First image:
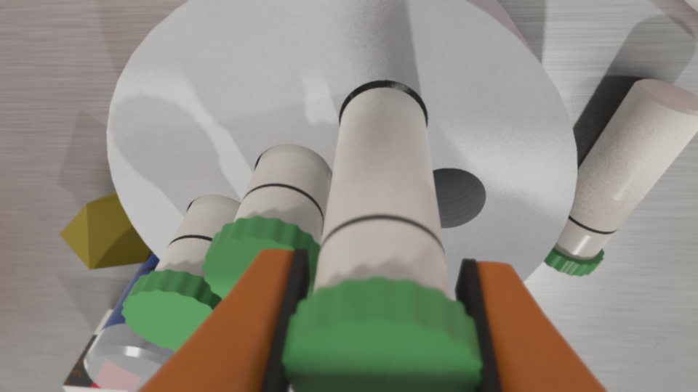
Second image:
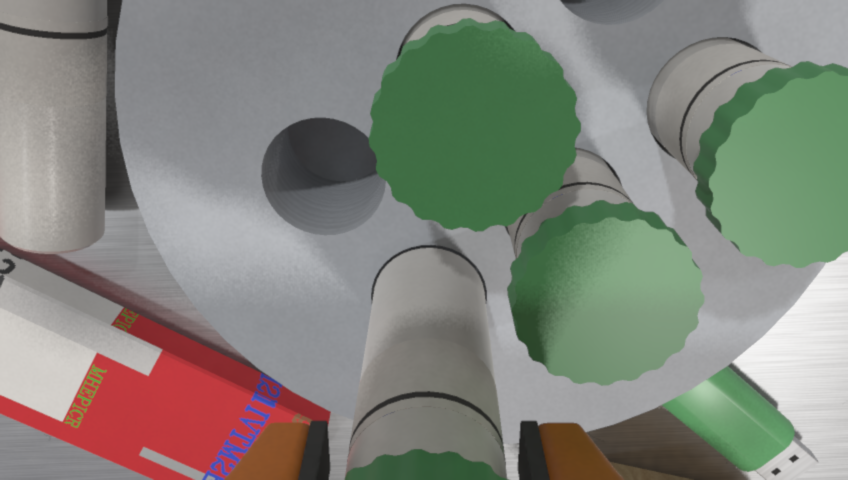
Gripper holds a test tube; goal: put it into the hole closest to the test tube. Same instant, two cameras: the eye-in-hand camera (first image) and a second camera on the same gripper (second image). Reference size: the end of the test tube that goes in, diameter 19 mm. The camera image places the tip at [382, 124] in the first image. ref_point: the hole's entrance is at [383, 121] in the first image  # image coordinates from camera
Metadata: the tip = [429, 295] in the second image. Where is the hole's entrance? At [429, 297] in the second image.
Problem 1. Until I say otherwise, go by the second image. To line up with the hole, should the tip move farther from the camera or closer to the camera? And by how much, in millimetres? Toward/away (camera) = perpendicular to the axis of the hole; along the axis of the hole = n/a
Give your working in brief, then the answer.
The second image: tip at [429, 295], hole at [429, 297]
The first image: tip at [382, 124], hole at [383, 121]
Let g be the gap along the axis, d the offset away from the second image's camera, and s the offset to the right in the second image
s ≈ 0.0 mm
In the second image it looks -0.4 mm out along the axis: 0.48 g + 0.88 d = -0.4
In the first image it looks 0.6 mm out along the axis: 0.49 g - 0.87 d = 0.6
Solving: g = 0.2 mm, d = -0.6 mm
=> farther, 0.6 mm
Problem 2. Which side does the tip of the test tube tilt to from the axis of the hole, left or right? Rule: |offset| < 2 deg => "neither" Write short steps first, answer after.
Tip at [429, 295]
30 mm back along its center line: [427, 399]
If it were straight, that would be at [430, 399]
The difference has a component of 3.1 px left
At about 7.3 px/mm, that's 3.1 / 7.3 = 0.4 mm
Its tail end leans asin(0.4 / 30) = 1° that way, so its tip points right
=> neither
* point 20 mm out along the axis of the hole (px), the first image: [381, 173]
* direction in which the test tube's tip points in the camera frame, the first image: [0.06, -0.63, 0.77]
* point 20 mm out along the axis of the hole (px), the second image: [429, 361]
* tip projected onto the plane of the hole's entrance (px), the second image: [429, 294]
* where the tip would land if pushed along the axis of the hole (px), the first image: [382, 124]
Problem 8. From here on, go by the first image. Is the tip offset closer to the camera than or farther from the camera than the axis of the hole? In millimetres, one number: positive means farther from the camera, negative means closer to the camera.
+0.6
